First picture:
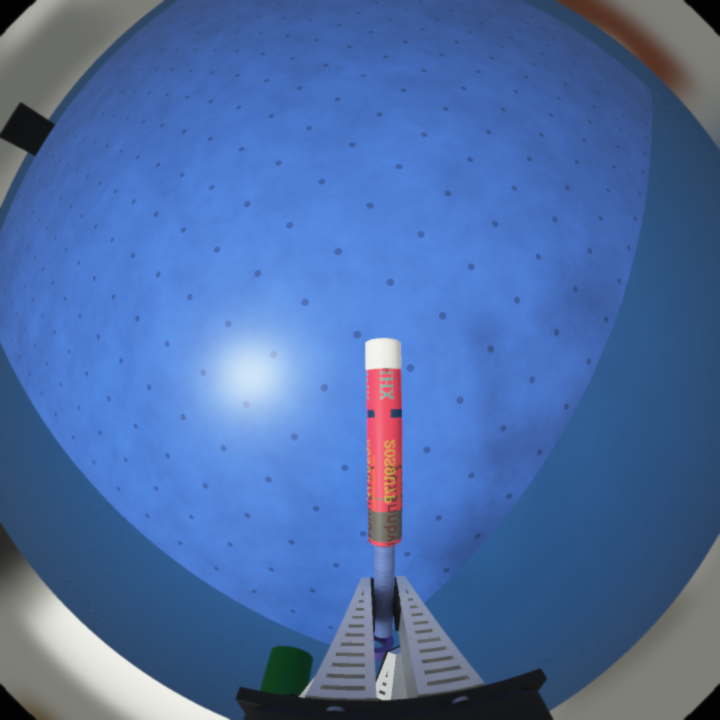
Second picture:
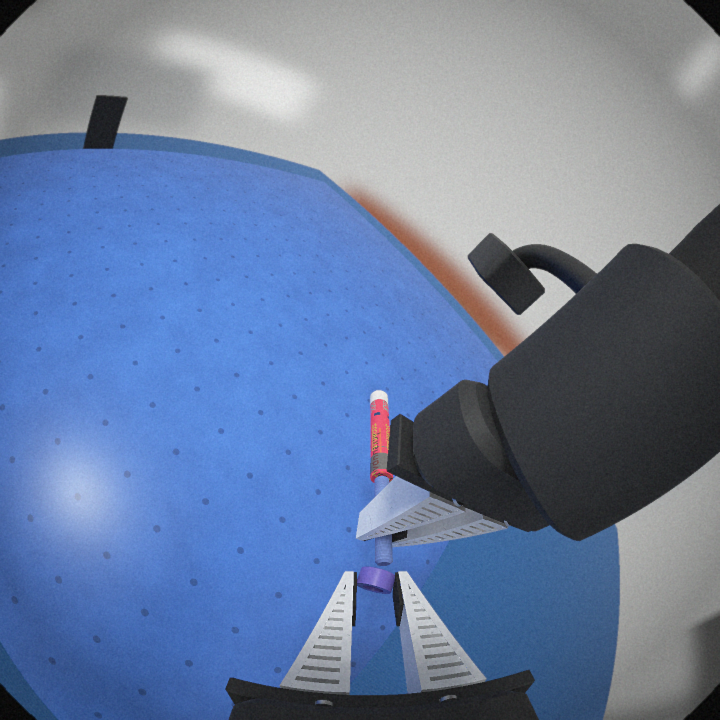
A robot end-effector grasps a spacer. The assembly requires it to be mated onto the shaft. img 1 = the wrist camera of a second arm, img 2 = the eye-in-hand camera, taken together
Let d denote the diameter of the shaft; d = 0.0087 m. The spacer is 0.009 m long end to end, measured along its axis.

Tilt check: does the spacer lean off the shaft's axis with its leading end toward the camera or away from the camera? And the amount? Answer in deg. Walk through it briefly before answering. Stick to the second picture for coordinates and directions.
Leading end at (378, 572)
10 mm back along its center line: (372, 591)
If it were straight, that would be at (378, 591)
The difference has a component of 0.4 px away from the camera
At about 0.55 px/mm, that's 0.4 / 0.55 = 0.7 mm
Its rear end leans asin(0.7 / 10) = 4° that way, so its leading end points toward the camera
Answer: Toward, 4 degrees
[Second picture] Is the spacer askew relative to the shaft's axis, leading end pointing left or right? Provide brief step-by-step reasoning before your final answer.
Leading end at (378, 572)
10 mm back along its center line: (372, 591)
If it were straight, that would be at (378, 591)
The difference has a component of 6.2 px left
At about 2.2 px/mm, that's 6.2 / 2.2 = 2.8 mm
Its rear end leans asin(2.8 / 10) = 16° that way, so its leading end points right
Answer: Right
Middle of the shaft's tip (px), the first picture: (382, 634)
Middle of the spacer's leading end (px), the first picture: (376, 640)
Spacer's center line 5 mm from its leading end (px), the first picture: (374, 644)
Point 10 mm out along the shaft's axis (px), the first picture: (382, 647)
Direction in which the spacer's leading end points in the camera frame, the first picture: [0.16, -0.98, -0.09]
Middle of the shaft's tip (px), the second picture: (383, 564)
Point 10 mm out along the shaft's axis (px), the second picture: (384, 582)
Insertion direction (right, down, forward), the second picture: [0.03, -0.50, 0.87]
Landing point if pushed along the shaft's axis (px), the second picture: (378, 563)
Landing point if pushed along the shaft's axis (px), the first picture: (376, 633)
